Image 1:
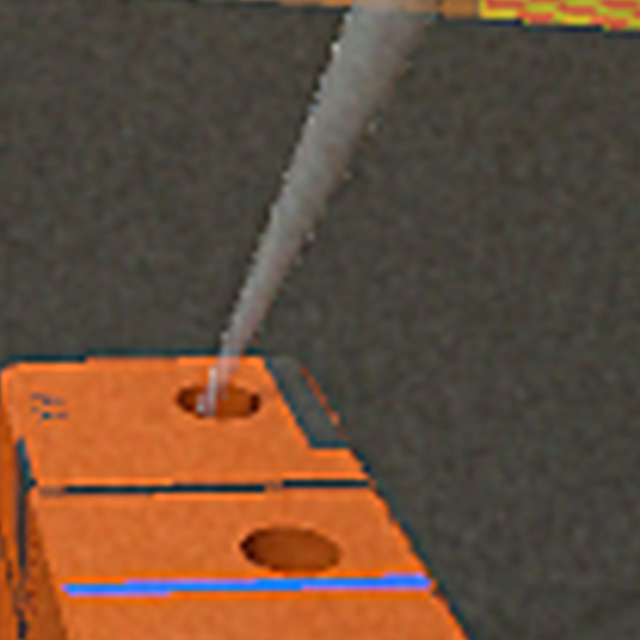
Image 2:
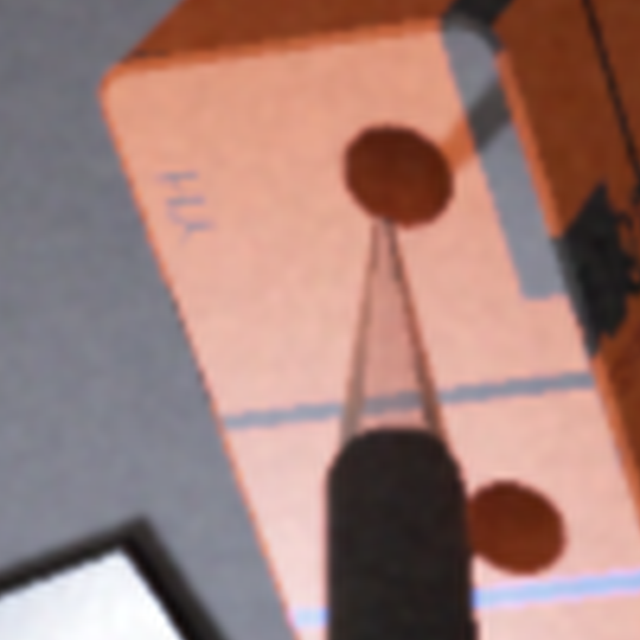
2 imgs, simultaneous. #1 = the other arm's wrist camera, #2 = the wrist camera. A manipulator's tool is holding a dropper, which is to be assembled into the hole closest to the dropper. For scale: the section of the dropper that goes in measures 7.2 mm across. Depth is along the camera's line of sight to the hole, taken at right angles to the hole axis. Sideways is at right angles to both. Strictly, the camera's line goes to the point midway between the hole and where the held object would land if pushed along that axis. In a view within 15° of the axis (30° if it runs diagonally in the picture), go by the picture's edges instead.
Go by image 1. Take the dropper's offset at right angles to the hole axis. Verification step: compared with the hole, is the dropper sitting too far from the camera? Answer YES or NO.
NO
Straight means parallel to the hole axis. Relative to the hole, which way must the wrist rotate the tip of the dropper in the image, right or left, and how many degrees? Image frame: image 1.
Right, 20 degrees
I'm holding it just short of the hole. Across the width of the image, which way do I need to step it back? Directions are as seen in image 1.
To the right.
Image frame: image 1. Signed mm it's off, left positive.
1 mm
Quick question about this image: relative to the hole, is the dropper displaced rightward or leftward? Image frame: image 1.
It's displaced leftward.
